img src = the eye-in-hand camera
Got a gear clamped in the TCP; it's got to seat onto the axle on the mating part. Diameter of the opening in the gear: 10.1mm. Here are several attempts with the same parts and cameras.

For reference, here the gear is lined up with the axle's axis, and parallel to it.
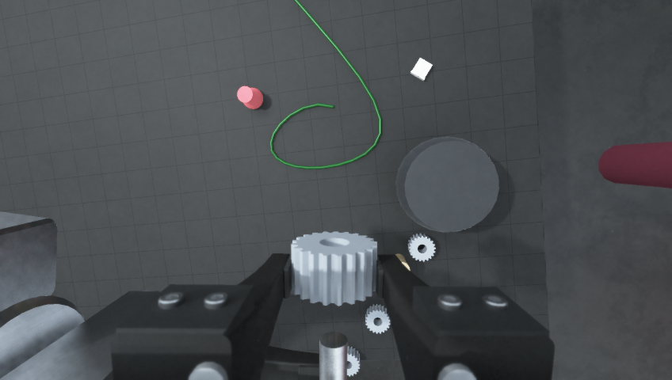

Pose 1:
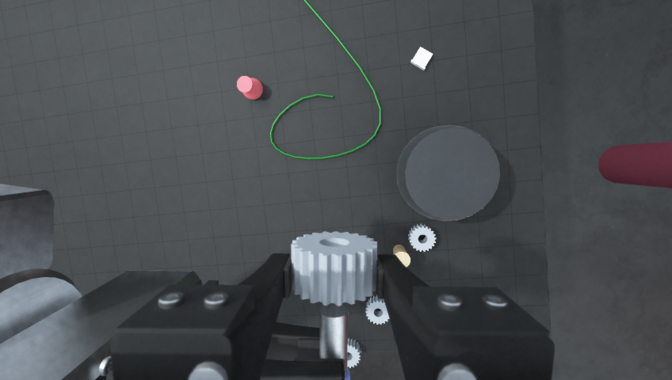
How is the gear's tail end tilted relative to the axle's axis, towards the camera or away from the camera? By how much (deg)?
0°

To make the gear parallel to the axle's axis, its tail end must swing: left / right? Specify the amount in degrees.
0°

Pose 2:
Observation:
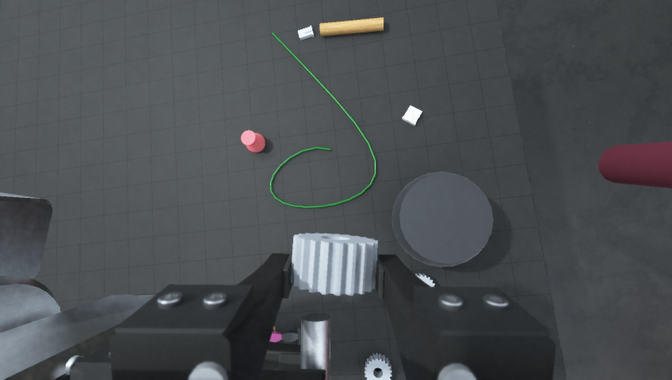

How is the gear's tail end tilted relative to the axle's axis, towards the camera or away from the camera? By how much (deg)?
3° towards

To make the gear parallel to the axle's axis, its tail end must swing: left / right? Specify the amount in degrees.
3° left

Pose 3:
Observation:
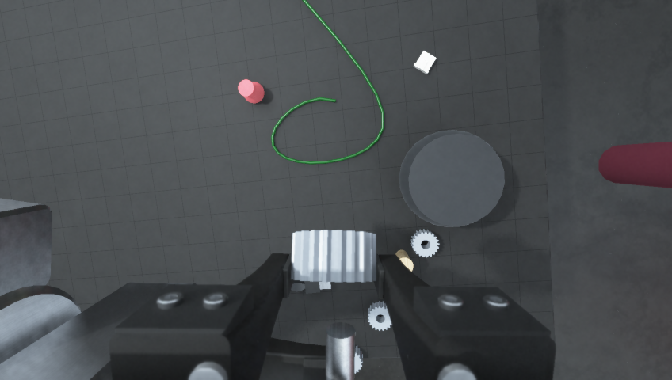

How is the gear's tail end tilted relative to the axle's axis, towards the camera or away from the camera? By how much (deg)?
20° away

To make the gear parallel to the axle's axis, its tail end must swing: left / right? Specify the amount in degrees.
0°

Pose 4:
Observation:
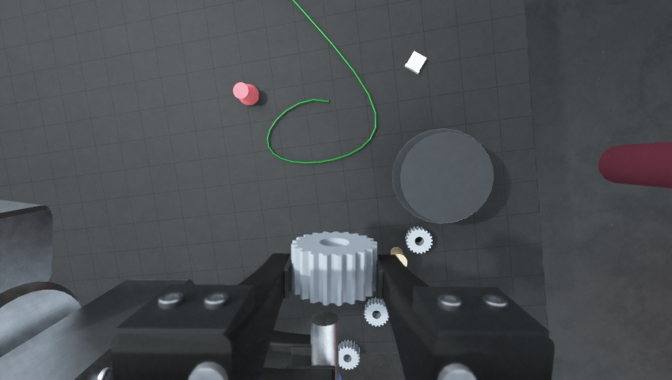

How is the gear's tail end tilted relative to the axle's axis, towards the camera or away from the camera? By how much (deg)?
0°

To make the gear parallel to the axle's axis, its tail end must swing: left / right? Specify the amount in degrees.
1° left

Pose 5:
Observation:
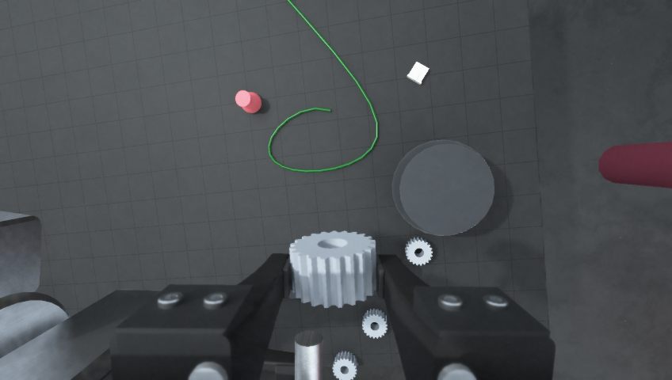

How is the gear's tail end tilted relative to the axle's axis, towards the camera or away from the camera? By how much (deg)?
3° towards

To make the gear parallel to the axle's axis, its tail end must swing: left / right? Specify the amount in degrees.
4° right
